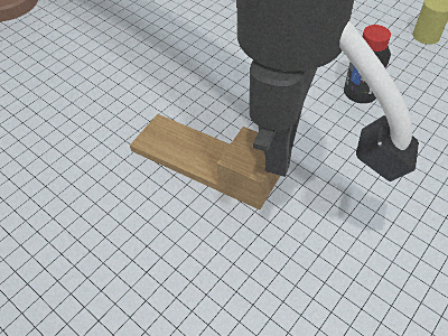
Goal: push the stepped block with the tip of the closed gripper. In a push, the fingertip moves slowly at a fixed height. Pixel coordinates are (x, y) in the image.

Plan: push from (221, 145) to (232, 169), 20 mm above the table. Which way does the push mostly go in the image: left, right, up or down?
down

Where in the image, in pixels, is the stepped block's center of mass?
(228, 161)

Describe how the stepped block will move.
It slides along with almost no turn.
